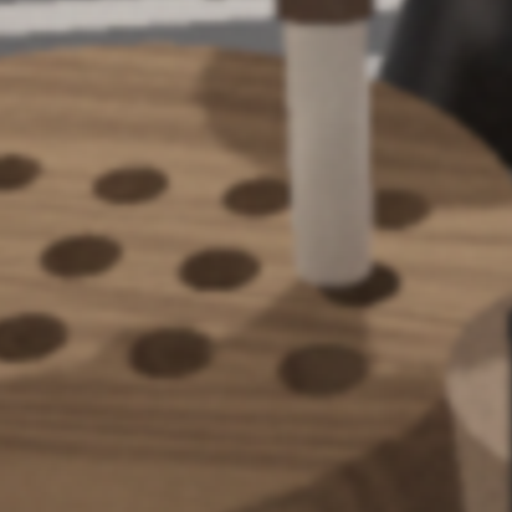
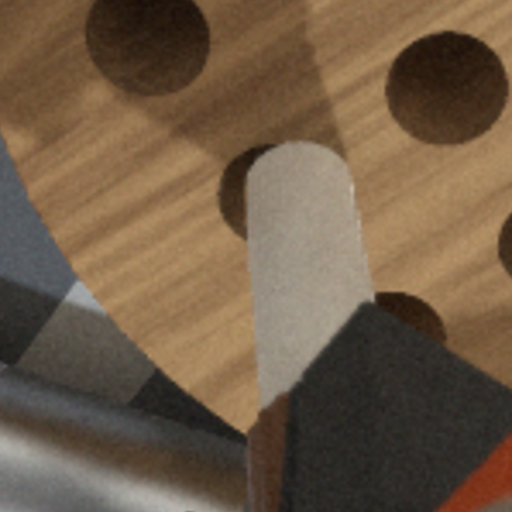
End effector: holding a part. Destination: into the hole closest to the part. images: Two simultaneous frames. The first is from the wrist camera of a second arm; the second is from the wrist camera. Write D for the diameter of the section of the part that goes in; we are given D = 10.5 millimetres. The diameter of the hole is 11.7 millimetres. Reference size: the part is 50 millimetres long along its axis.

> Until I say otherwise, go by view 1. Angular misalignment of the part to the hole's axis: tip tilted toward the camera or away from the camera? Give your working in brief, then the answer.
If it were straight, the part would be seen about 57° from end-on
It's seen about 66° from end-on
Its rear end leans 66 - 57 = 9° away from the camera, so its tip points toward the camera
Final answer: Toward

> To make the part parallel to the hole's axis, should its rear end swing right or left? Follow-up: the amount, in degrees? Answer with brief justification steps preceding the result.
Tip at (333, 271)
30 mm back along its center line: (326, 58)
If it were straight, that would be at (321, 73)
The difference has a component of 5.2 px right
At about 7.84 px/mm, that's 5.2 / 7.84 = 0.7 mm
Its rear end leans asin(0.7 / 30) = 1° that way, so its tip points left
Final answer: Left, 1°
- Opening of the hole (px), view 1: (359, 283)
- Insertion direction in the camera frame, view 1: [0.00, 0.83, 0.55]
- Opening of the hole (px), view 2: (276, 197)
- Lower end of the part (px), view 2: (298, 183)
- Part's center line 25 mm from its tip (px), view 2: (319, 349)
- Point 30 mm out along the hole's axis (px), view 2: (254, 366)
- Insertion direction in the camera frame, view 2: [0.00, -0.49, 0.87]
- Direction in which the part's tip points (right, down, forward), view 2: [-0.11, -0.59, 0.80]
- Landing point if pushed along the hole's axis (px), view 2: (299, 173)
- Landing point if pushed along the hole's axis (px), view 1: (334, 284)

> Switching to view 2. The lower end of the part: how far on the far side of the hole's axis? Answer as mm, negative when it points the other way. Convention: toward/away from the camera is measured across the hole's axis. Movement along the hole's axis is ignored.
-2.9

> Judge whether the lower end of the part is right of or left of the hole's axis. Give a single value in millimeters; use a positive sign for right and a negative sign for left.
2.0
